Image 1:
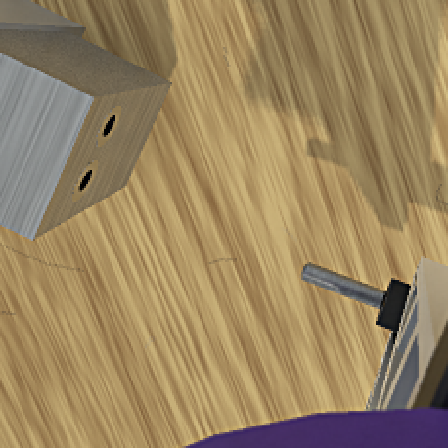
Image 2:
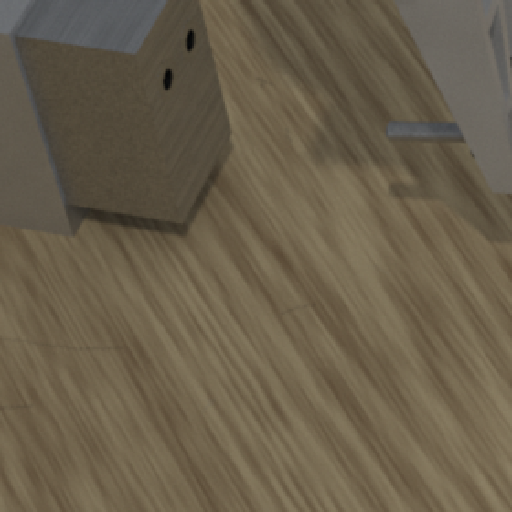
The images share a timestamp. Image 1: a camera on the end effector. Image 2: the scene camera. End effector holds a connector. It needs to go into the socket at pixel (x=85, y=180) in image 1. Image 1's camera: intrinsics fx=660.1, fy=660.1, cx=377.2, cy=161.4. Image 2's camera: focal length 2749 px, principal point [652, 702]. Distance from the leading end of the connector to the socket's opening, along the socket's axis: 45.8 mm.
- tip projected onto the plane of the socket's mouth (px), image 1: [96, 173]
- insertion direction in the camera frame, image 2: [-0.96, -0.19, 0.22]
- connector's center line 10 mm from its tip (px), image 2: [436, 132]
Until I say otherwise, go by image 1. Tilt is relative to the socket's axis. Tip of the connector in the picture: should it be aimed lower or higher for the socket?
higher
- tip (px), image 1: [302, 270]
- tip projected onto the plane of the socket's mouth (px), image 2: [173, 97]
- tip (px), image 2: [387, 131]
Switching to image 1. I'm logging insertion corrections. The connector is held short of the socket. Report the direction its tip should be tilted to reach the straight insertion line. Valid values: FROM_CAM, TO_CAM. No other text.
TO_CAM
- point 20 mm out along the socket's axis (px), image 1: [180, 225]
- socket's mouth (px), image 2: [167, 79]
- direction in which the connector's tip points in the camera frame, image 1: [-0.93, -0.36, 0.00]
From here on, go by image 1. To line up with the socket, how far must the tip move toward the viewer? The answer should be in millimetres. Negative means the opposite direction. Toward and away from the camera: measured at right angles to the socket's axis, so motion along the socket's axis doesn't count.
5
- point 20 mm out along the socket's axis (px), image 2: [260, 94]
